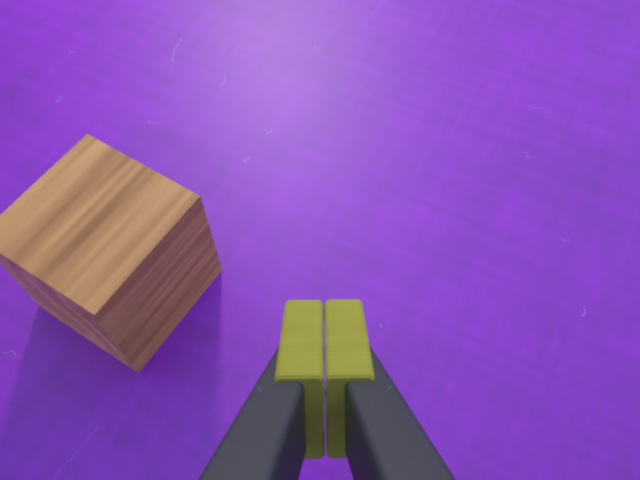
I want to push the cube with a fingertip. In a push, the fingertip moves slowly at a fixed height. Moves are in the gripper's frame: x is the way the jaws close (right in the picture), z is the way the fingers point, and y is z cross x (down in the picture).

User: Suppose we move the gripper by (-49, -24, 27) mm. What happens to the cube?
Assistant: It slides, and turns counterclockwise by about 30° (seen from above).

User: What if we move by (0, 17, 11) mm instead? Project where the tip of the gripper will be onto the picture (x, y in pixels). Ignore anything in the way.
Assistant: (324, 372)

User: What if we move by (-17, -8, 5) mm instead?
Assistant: (253, 297)
